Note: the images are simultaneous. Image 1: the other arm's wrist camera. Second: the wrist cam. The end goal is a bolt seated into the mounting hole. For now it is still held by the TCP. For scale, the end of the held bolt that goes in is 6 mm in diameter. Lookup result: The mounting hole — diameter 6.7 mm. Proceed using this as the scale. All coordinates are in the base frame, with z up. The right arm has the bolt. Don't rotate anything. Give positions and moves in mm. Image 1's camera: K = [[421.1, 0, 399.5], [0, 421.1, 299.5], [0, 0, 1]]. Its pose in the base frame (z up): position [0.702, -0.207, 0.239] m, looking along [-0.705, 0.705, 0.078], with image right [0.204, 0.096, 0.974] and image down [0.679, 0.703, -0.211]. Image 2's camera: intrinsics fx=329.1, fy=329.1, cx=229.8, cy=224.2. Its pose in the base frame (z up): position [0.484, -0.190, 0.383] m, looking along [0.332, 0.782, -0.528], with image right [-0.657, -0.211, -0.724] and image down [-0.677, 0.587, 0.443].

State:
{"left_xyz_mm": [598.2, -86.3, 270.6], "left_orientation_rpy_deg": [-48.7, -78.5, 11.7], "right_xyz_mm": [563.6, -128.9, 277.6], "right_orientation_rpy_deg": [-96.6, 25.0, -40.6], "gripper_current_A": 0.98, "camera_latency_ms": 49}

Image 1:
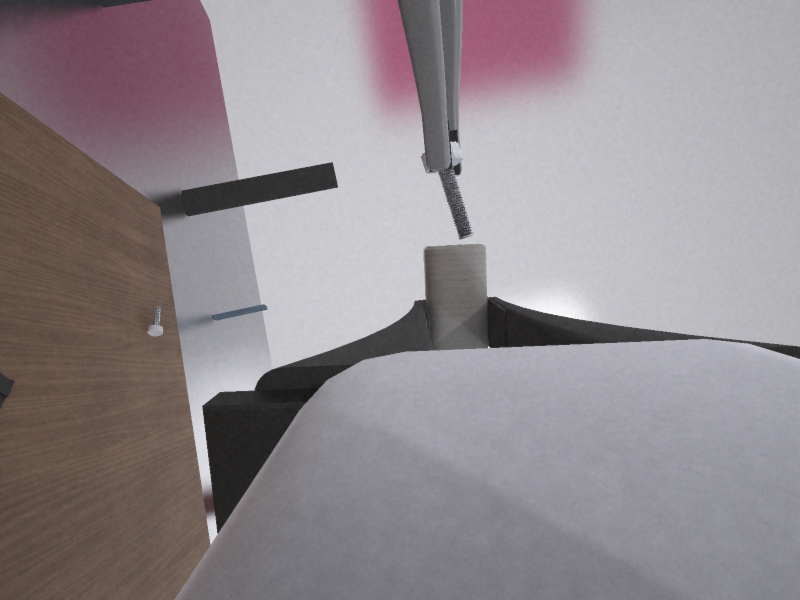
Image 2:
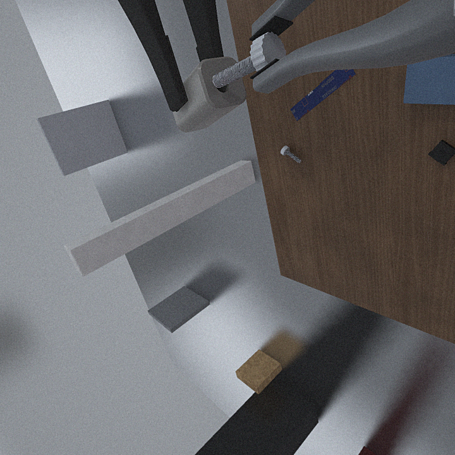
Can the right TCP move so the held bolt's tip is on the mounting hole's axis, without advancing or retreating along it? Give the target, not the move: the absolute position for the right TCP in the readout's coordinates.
[562.0, -128.3, 274.2]
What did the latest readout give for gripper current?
0.98 A
